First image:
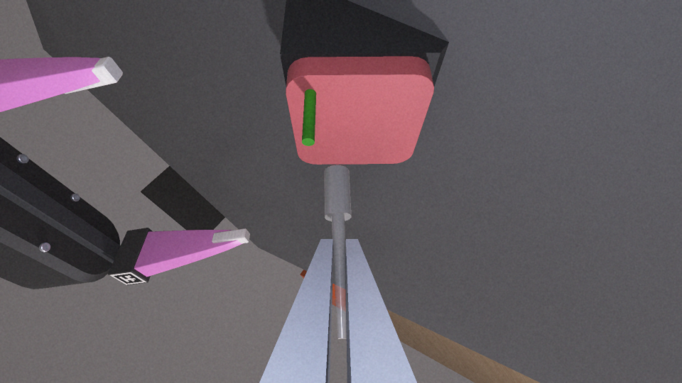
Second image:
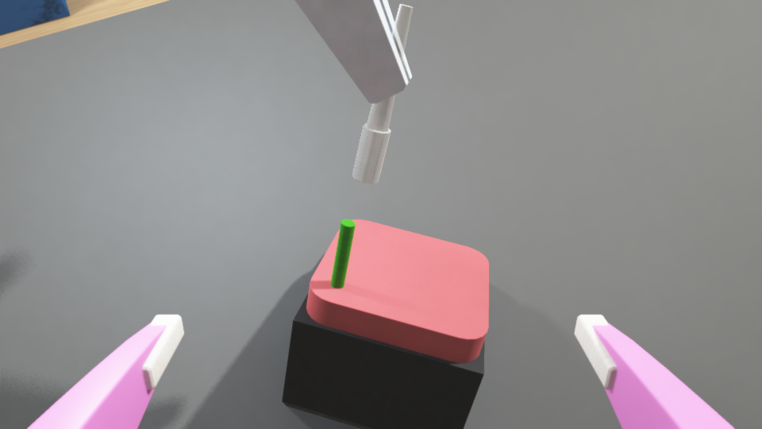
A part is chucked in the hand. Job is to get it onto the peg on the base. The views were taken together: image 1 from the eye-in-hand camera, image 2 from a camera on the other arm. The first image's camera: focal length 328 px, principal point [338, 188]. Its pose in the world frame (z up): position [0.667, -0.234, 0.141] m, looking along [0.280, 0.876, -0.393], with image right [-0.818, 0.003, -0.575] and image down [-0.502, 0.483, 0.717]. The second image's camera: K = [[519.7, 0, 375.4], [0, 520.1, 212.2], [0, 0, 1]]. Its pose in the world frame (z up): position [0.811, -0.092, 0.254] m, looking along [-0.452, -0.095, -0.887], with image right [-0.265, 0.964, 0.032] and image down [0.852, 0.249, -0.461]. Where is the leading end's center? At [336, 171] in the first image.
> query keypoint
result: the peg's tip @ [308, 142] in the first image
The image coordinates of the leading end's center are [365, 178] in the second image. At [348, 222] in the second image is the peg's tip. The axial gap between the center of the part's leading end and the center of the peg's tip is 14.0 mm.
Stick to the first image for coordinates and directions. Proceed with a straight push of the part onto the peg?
No. Tilt the part's rear end 2° to the near side, pivoting on its leading end. Shift the part 12.4 mm left and 0.6 mm to the near side. Then push it straight on.
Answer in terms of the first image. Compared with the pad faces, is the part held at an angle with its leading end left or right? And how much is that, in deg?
2° left
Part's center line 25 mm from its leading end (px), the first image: [338, 227]
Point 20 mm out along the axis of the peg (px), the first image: [306, 181]
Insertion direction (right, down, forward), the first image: [-0.01, -0.88, 0.48]
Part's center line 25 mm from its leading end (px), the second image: [379, 116]
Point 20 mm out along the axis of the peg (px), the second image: [357, 175]
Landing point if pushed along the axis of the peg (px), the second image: [359, 210]
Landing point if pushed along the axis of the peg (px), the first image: [336, 143]
